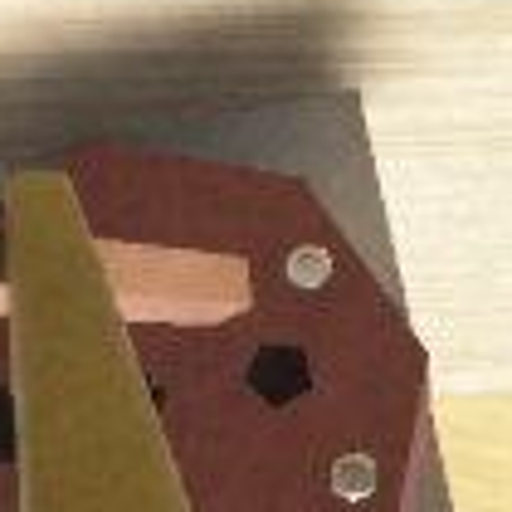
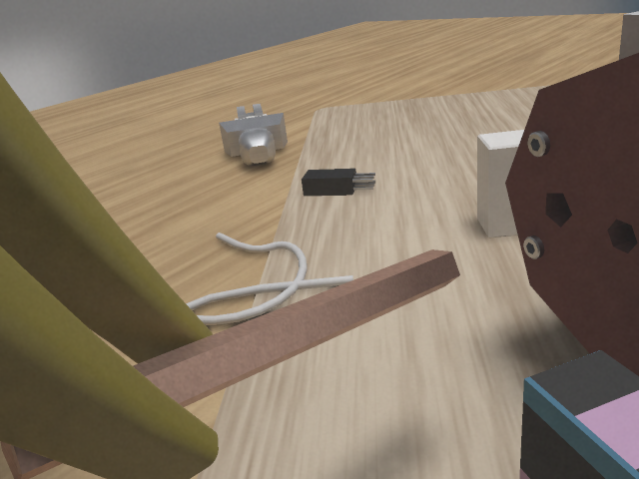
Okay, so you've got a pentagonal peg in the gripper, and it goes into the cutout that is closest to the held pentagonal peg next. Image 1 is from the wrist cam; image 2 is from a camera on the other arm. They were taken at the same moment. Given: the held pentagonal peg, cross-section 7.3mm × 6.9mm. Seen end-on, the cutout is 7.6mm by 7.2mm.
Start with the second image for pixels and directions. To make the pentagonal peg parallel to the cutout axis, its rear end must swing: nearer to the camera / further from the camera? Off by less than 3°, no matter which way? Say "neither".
Further
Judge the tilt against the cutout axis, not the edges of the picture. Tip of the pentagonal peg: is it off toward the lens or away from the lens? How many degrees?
Away from the lens, 21°
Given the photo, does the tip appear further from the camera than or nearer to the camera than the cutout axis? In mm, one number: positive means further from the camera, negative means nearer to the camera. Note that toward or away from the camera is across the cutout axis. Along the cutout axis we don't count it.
-1.1
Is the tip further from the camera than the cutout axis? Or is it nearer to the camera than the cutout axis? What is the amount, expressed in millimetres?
1.1 mm nearer
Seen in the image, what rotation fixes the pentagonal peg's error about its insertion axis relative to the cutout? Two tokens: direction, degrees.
anticlockwise 6
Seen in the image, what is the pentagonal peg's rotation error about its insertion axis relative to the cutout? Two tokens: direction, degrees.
clockwise 6
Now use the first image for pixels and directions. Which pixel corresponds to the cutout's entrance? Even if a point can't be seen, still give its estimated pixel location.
(279, 372)
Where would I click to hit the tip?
(220, 286)
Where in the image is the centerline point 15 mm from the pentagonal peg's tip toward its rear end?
(156, 280)
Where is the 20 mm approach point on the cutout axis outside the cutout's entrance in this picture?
(264, 328)
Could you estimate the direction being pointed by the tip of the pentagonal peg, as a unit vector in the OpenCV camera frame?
[0.51, 0.09, 0.85]
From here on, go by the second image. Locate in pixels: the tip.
(444, 266)
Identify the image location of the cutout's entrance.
(557, 208)
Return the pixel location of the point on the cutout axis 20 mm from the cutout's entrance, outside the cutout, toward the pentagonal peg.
(475, 234)
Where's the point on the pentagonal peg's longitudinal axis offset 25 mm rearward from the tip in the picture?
(348, 307)
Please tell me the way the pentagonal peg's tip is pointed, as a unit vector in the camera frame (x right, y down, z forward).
[0.74, -0.23, 0.63]
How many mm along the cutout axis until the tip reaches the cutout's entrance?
29.3 mm
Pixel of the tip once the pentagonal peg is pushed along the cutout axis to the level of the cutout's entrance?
(567, 225)
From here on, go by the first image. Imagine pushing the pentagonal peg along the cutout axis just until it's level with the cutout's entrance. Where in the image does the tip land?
(247, 355)
